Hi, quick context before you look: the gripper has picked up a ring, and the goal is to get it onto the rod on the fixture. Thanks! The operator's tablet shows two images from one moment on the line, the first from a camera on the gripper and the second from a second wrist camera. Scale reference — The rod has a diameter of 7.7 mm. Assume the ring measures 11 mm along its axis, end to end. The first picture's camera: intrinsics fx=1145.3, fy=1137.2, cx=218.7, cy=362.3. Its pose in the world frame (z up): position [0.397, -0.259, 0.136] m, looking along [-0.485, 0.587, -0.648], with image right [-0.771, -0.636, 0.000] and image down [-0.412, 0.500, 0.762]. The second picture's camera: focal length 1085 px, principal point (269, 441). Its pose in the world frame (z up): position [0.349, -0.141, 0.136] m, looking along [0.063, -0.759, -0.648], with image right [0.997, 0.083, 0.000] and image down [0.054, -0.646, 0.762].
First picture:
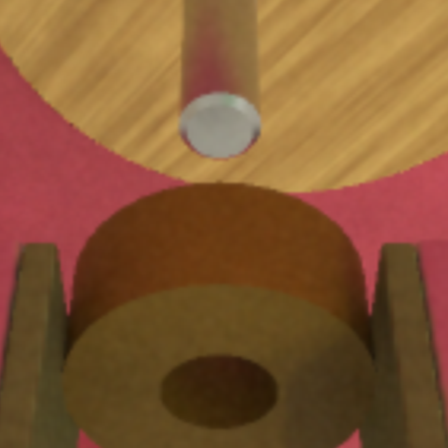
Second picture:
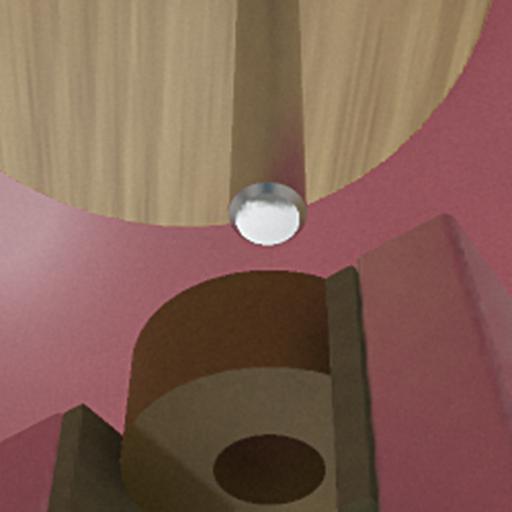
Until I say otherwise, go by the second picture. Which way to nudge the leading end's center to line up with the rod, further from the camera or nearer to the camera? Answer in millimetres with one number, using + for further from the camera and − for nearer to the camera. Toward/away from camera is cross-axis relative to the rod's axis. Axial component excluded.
-0.1

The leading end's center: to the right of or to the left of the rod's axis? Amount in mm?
Right, 0.2 mm

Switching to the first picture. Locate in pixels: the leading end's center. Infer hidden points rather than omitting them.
(219, 290)

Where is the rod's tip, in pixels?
(220, 132)

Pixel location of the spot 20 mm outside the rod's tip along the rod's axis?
(220, 286)

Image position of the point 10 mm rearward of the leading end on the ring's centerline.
(219, 385)

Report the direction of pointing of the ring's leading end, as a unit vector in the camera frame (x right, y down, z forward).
[0.00, -0.76, 0.65]

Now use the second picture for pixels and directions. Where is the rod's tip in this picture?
(267, 219)

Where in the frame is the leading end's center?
(269, 372)

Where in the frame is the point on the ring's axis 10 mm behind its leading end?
(269, 464)

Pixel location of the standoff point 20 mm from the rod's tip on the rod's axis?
(267, 367)

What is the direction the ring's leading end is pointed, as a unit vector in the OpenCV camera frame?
[0.00, -0.76, 0.65]

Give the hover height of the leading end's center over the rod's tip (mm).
20.6 mm

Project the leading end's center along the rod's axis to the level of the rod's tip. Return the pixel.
(269, 220)

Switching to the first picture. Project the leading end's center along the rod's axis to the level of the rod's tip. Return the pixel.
(219, 130)

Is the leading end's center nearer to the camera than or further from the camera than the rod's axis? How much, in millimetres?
Nearer, 0.2 mm

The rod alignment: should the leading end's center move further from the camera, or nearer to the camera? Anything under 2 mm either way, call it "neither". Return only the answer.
neither
